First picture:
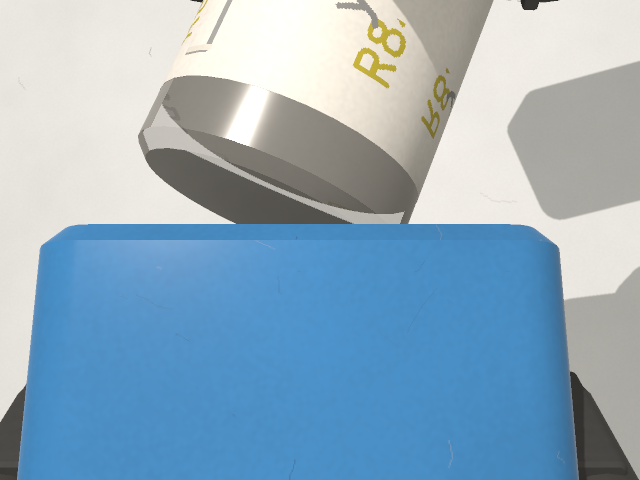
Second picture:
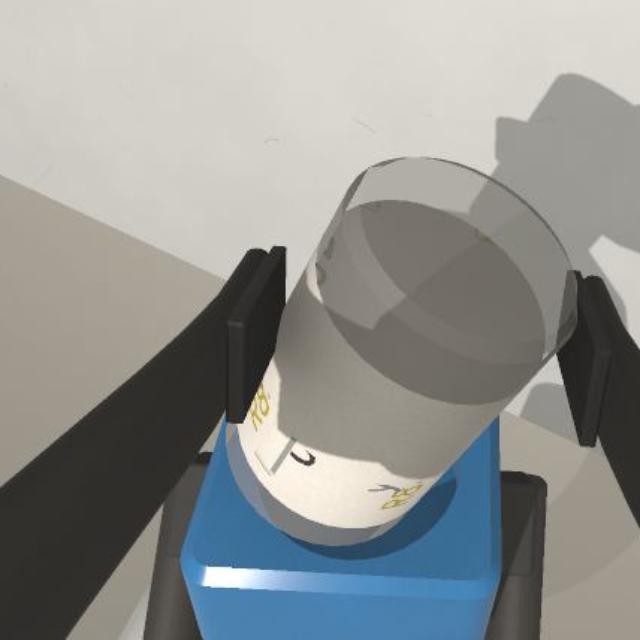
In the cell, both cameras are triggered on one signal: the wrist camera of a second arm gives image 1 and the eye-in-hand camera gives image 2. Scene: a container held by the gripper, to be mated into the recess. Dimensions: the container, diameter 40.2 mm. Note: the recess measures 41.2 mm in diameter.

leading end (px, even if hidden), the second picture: (326, 446)
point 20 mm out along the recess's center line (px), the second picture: (362, 400)
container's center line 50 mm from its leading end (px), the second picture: (437, 291)
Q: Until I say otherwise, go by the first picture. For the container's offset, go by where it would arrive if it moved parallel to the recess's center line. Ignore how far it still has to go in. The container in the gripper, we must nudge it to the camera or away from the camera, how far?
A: Away from the camera, 2 mm.
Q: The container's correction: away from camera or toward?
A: Away from the camera.
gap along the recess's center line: 8 mm
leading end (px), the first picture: (263, 210)
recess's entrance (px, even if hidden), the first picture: (308, 265)
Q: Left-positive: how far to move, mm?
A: -7 mm
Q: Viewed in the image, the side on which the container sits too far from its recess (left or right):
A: Left
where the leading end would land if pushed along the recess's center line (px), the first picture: (262, 262)
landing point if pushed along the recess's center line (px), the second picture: (327, 467)
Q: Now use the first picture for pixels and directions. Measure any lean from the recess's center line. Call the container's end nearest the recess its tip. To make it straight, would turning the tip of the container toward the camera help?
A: Yes
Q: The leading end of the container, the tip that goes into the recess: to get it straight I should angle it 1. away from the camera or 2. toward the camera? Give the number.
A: 2
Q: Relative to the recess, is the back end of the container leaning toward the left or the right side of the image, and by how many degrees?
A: Toward the right side, 22 degrees
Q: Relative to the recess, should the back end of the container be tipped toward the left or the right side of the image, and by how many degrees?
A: Toward the left side, 22 degrees
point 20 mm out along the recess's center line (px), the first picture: (309, 136)
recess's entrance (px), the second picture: (361, 459)
